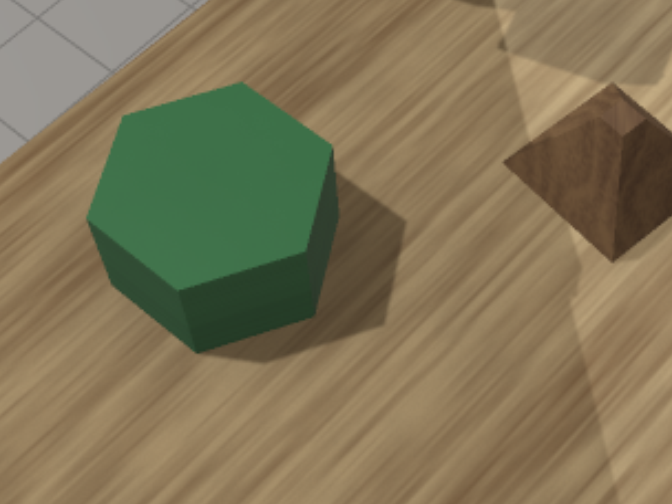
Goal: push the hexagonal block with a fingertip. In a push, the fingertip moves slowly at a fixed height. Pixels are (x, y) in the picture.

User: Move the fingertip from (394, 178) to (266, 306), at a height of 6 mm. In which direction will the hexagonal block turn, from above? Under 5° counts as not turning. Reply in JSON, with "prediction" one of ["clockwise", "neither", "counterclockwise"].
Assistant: {"prediction": "clockwise"}
